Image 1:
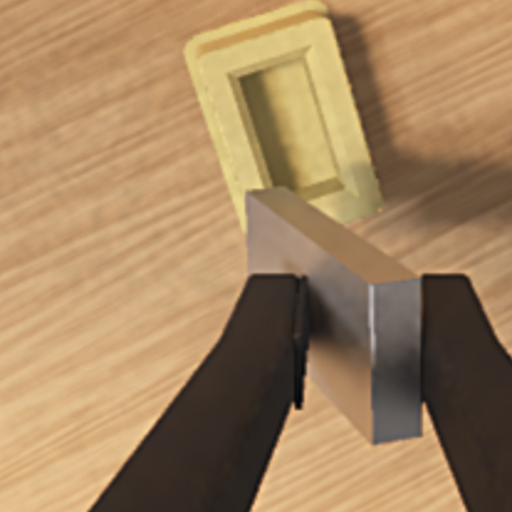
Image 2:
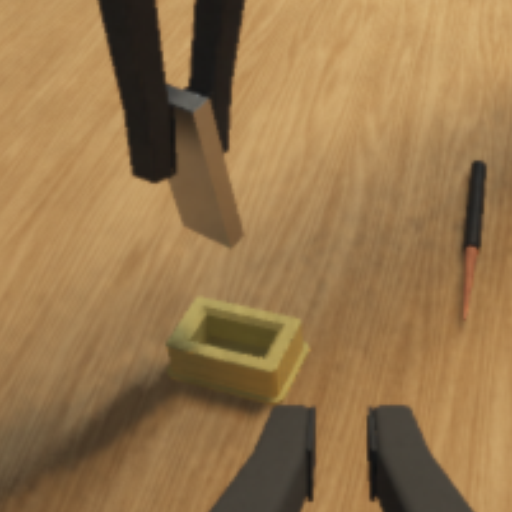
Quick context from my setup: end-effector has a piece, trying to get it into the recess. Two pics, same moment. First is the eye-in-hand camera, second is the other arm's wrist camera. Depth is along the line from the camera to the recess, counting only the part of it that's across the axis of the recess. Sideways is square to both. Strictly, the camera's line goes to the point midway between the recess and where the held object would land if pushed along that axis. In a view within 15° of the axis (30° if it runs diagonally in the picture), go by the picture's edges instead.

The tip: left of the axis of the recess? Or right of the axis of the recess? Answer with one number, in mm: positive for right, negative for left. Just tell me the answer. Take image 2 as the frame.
-1
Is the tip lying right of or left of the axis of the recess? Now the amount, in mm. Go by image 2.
Left, 1 mm
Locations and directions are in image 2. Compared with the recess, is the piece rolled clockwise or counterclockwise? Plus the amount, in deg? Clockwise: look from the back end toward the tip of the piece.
Clockwise, 15.9 deg
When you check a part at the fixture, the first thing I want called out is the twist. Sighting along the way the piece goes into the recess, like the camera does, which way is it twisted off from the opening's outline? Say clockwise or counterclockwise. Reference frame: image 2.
clockwise
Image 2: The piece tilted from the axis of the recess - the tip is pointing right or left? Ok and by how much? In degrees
Right, 5.4 deg
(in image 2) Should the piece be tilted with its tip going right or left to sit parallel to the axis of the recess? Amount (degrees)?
Left, 5.4 deg
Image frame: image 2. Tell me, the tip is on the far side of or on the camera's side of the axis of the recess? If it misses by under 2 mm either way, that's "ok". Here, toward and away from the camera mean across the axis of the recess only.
Far side
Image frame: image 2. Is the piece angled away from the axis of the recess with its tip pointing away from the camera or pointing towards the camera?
Away
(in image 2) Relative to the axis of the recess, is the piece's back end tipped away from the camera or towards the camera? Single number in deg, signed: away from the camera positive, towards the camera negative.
-8.6
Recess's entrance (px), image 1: (294, 136)
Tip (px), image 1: (266, 249)
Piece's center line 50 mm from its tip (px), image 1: (367, 337)
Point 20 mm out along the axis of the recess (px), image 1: (309, 159)
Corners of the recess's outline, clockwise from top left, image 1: (238, 78), (306, 56), (347, 191), (281, 213)
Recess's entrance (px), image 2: (233, 332)
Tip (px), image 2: (213, 231)
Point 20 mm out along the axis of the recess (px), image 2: (226, 290)
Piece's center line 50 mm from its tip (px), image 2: (181, 122)
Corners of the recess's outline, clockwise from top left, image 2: (205, 310), (278, 327), (263, 354), (188, 336)
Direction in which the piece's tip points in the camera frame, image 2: [0.09, 0.57, 0.82]
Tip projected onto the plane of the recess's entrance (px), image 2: (225, 302)
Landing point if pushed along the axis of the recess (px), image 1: (246, 199)
